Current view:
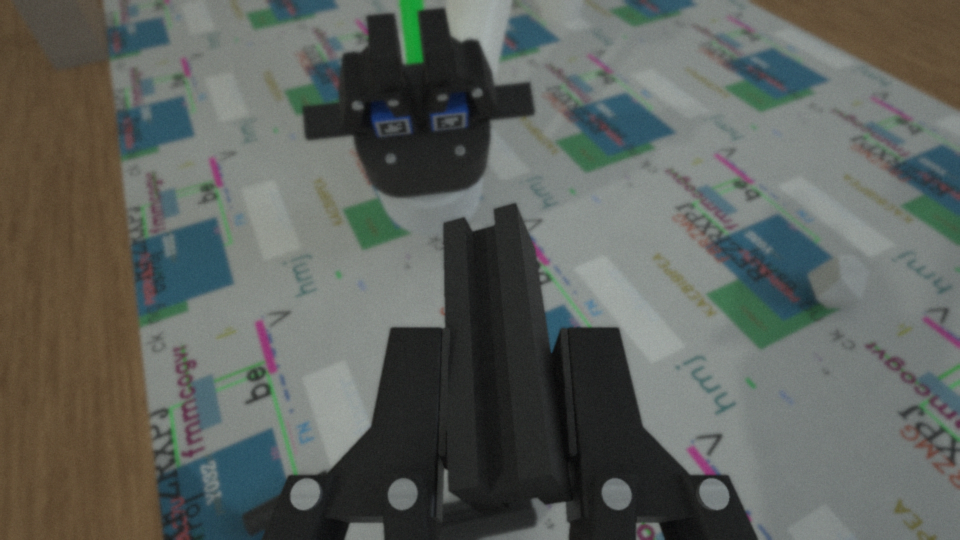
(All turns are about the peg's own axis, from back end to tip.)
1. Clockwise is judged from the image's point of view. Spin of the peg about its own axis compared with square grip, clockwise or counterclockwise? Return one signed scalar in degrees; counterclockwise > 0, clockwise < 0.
19
